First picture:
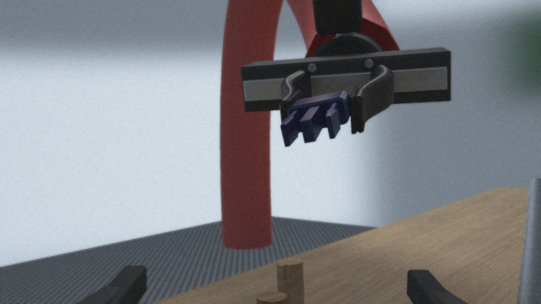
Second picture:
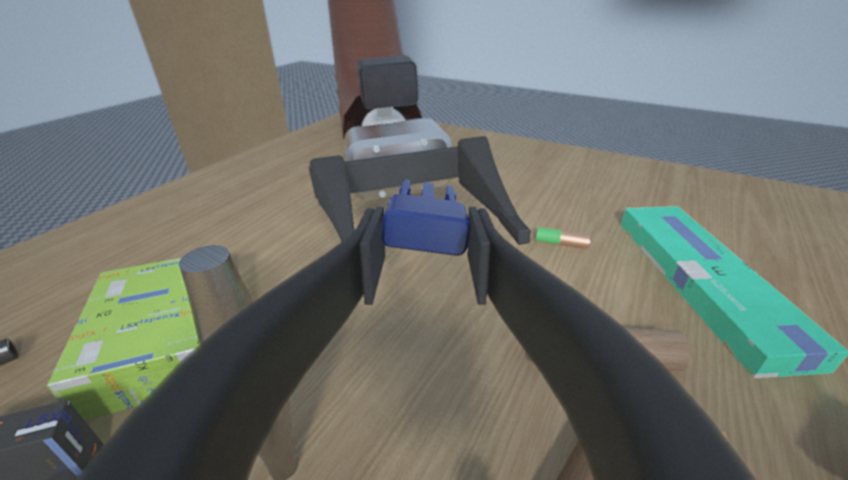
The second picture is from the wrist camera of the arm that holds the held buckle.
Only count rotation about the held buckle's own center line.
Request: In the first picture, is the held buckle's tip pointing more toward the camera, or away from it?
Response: Toward
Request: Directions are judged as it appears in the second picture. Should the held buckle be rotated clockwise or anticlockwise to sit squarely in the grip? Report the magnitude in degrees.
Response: 8.0 degrees anticlockwise
